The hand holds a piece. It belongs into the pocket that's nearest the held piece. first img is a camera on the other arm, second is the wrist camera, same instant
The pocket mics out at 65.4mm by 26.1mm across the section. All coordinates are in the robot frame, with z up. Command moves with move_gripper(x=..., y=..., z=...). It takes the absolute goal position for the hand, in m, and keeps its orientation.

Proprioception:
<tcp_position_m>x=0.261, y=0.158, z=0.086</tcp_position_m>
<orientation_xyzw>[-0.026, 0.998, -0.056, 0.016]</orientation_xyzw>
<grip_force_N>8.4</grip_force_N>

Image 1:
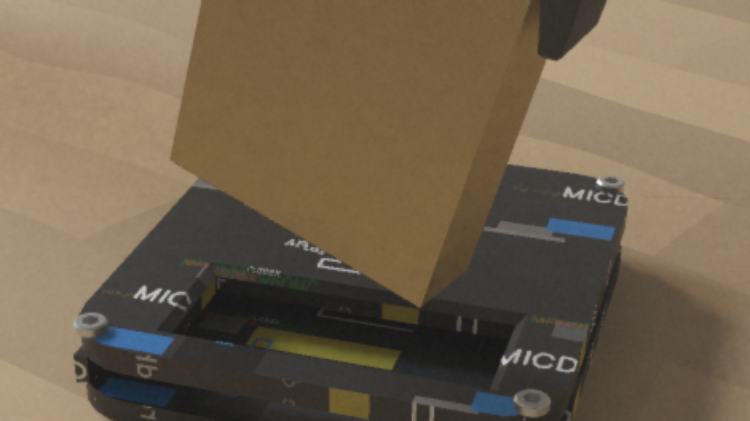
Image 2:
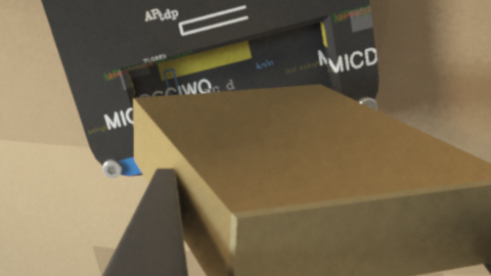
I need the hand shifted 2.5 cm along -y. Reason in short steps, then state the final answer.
Now at x=0.261, y=0.158, z=0.086
Move by x=0.000, y=-0.025, z=0.000
x: 0.261 + 0.000 = 0.261
y: 0.158 - 0.025 = 0.133
z: 0.086 + 0.000 = 0.086
Final answer: move_gripper(x=0.261, y=0.133, z=0.086)

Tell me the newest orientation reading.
[-0.026, 0.998, -0.056, 0.016]
